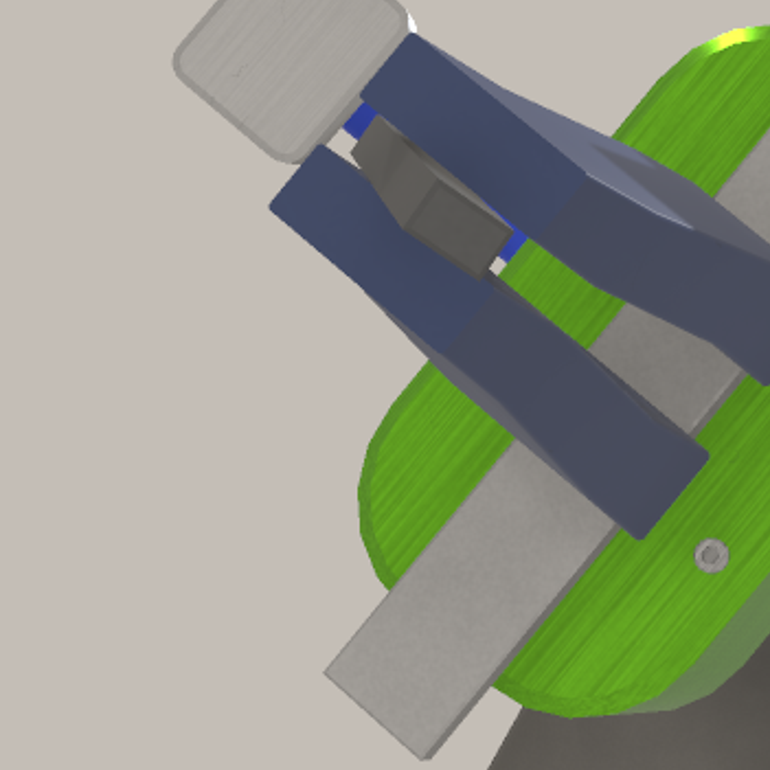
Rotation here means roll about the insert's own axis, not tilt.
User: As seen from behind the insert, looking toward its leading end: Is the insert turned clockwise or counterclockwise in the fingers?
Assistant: clockwise

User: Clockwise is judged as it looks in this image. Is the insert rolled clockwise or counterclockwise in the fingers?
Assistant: counterclockwise

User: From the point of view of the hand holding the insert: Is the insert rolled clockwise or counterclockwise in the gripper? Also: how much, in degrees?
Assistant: clockwise, 4.2 degrees
